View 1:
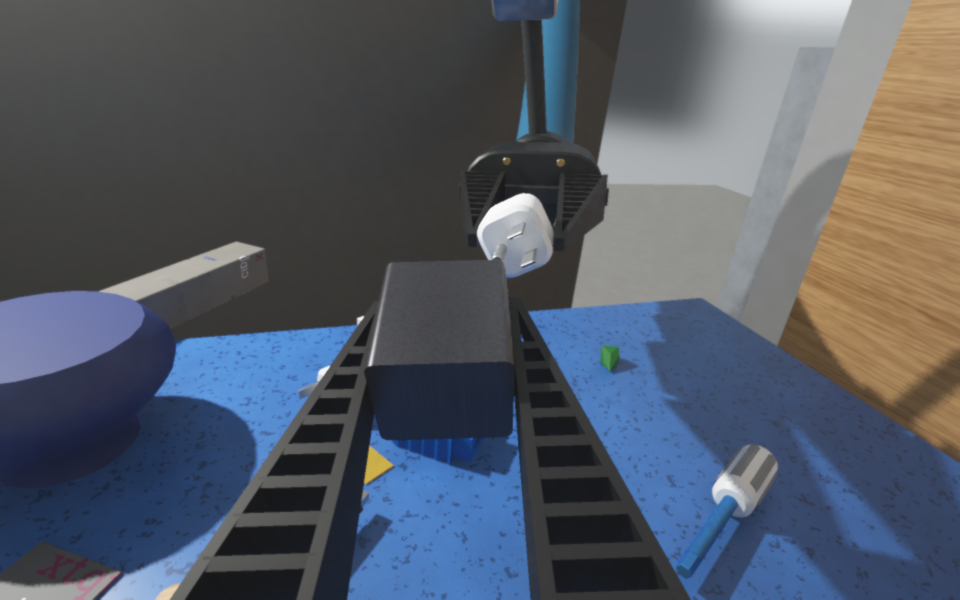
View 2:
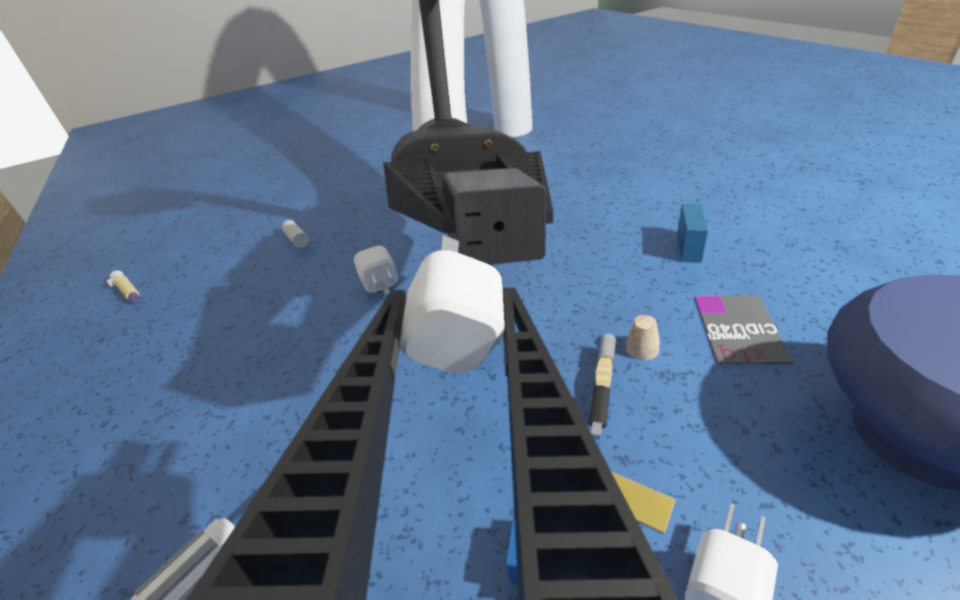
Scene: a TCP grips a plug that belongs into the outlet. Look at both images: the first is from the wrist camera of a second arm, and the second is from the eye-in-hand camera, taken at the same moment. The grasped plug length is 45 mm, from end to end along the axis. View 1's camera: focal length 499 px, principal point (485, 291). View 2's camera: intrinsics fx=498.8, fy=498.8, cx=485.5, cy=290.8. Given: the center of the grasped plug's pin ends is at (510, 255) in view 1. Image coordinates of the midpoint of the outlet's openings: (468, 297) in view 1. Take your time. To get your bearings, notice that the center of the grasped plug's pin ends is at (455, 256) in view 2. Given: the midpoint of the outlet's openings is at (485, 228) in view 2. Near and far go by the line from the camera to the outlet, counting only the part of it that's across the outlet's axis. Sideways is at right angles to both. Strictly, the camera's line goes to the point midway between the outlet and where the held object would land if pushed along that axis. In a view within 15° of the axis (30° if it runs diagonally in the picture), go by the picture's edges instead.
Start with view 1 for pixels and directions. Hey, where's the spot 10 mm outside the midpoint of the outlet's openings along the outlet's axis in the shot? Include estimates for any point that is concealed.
(468, 280)

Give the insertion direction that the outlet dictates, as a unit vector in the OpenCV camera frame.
[0.03, 0.63, -0.77]

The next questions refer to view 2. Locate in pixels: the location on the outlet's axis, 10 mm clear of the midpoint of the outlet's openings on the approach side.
(489, 234)

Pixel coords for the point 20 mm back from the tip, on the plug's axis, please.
(453, 290)

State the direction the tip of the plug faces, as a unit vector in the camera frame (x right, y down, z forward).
[-0.01, -0.65, 0.76]

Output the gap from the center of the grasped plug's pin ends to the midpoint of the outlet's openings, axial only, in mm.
27.7

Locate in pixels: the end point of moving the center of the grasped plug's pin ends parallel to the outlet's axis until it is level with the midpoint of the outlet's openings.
(447, 236)

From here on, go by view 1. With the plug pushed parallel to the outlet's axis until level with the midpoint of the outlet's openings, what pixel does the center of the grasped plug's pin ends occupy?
(515, 300)

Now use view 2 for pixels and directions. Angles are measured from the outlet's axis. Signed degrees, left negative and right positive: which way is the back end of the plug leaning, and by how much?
-16.1°

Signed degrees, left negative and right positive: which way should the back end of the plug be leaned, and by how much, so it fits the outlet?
+16.1°

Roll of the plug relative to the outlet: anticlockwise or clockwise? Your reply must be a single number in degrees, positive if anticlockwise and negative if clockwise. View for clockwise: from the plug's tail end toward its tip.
-26.9

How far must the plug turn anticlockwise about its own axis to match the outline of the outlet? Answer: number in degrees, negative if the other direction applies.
26.9

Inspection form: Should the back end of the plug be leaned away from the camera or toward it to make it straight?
The back end should be leaned 12.2° toward the camera.

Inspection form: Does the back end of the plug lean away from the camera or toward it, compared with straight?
The back end leans 12.2° away from the camera.
